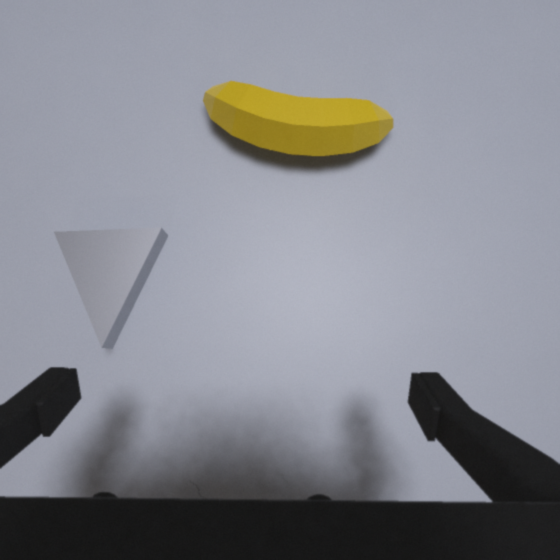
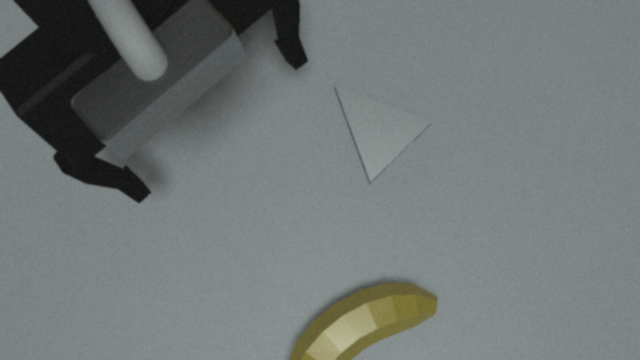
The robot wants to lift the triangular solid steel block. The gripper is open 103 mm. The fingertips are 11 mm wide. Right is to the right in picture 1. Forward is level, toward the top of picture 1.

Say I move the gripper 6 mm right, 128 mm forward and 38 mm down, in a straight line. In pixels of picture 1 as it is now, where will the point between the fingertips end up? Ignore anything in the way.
(268, 103)

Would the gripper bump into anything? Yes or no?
No
